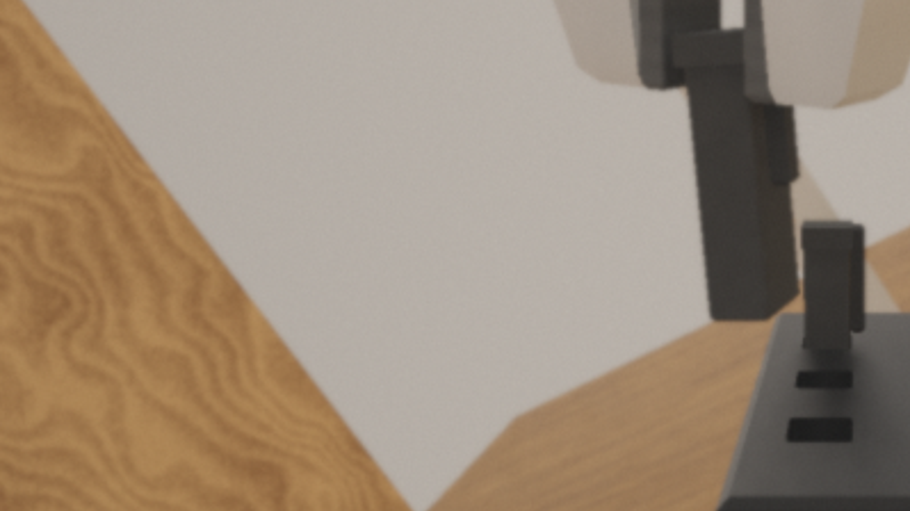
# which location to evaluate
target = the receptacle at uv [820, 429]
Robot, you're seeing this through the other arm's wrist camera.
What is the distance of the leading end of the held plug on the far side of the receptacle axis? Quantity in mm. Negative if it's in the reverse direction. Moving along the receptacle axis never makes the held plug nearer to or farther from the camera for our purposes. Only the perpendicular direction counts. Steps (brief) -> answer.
Tip at (756, 309), receptacle at (820, 429)
Gap along the axis ≈ 9.7 mm
Pushed straight in, it lands at (757, 446)
Its miss has a component of 16.2 px closer to the camera
Scale that way ≈ 3.59 px/mm
Offset = 16.2 / 3.59 = 4.5 mm
Answer: -4.5
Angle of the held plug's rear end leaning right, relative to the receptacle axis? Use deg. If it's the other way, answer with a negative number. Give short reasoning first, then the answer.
Tip at (756, 309)
10 mm back along its center line: (742, 166)
If it were straight, that would be at (755, 165)
The difference has a component of 12.3 px left
At about 14.62 px/mm, that's 12.3 / 14.62 = 0.8 mm
Its rear end leans asin(0.8 / 10) = 5° that way, so its tip points right
Answer: -5
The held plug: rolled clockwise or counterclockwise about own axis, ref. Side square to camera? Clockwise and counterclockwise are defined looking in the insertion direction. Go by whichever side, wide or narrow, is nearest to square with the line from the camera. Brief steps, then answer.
Across its tip, its midline runs from (726, 309) to (787, 308)
Square to the camera, that would run from (723, 312) to (788, 305)
So it's rolled about 21° clockwise
Answer: Clockwise
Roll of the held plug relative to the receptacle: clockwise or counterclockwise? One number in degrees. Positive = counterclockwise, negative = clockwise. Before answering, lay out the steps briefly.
Across its tip, its midline runs from (726, 309) to (787, 308)
Matched to the receptacle, that would run from (724, 311) to (788, 306)
So it's rolled about 16° clockwise
Answer: -16
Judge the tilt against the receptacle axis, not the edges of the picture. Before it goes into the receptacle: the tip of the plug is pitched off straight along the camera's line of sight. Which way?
Away from the lens
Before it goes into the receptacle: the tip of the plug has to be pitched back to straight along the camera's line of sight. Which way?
Toward the lens
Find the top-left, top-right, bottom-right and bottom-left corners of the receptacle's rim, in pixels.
(789, 417), (853, 417), (853, 442), (784, 442)
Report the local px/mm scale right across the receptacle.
13.6
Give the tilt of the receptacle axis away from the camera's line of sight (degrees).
76
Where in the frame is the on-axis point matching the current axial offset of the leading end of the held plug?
(819, 298)
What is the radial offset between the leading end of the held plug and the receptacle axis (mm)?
6.4
